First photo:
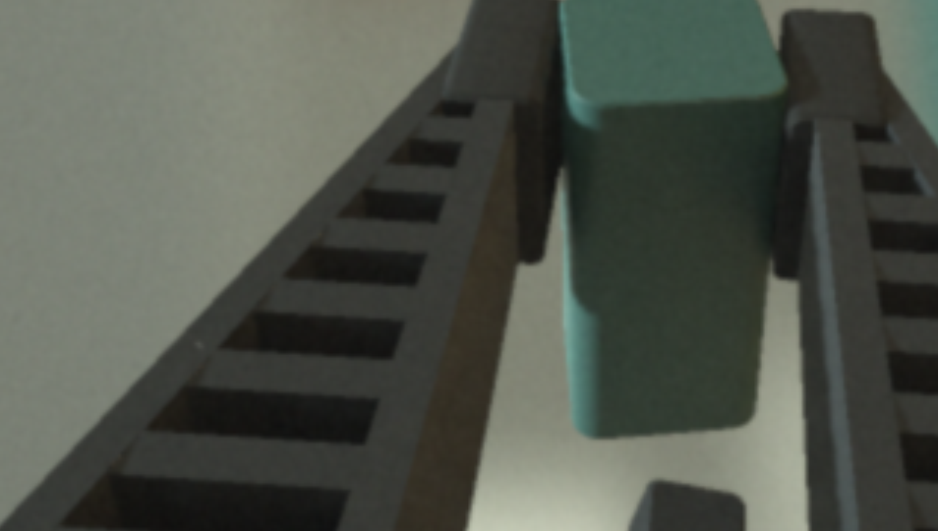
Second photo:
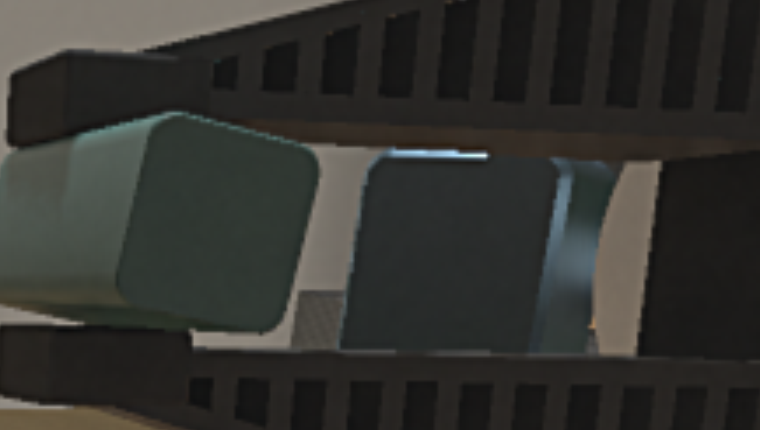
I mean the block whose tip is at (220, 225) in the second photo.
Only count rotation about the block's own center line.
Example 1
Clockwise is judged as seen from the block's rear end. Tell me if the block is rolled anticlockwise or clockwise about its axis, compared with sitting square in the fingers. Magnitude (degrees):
Anticlockwise, 10 degrees
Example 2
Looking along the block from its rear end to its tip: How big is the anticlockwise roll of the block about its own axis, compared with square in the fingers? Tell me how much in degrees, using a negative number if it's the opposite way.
10
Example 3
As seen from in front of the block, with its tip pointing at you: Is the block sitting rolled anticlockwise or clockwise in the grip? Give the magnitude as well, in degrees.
Clockwise, 10 degrees
